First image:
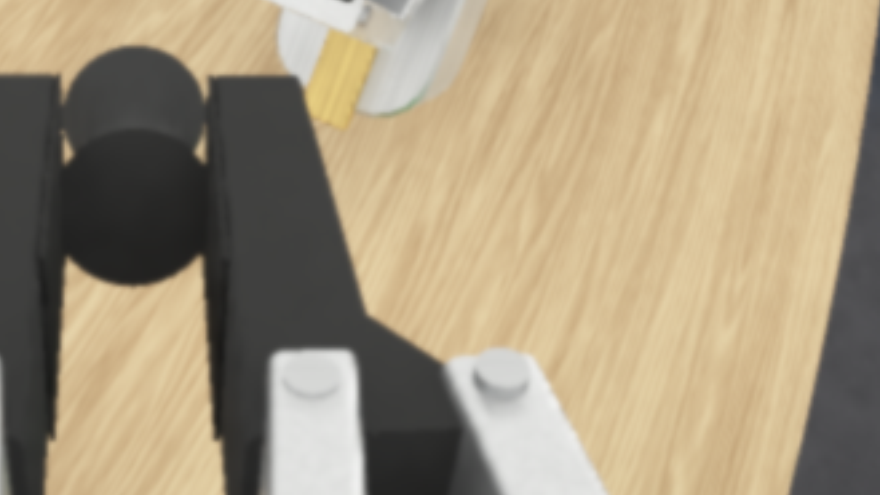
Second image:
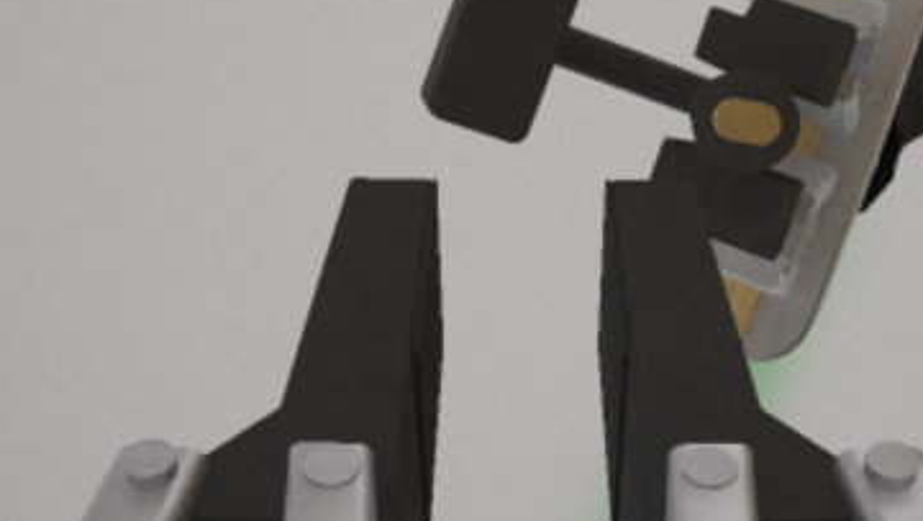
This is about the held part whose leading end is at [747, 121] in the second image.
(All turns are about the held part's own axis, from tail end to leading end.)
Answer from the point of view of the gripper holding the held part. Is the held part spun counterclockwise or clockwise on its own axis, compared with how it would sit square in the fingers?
Clockwise
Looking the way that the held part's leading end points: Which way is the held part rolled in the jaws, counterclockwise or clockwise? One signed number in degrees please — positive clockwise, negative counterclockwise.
10
